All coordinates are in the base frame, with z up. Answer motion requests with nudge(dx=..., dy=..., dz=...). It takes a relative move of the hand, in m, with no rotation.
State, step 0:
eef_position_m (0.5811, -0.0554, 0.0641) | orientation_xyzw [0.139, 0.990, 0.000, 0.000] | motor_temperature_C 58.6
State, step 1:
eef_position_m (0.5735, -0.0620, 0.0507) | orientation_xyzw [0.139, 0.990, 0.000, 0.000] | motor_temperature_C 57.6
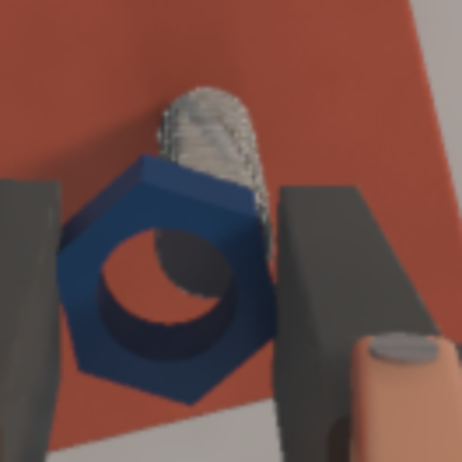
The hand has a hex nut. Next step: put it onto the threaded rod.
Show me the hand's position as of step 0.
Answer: (0.5811, -0.0554, 0.0641)
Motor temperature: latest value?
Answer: 57.6 C
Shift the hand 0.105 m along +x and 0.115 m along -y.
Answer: nudge(dx=0.1050, dy=-0.1150, dz=0.0000)
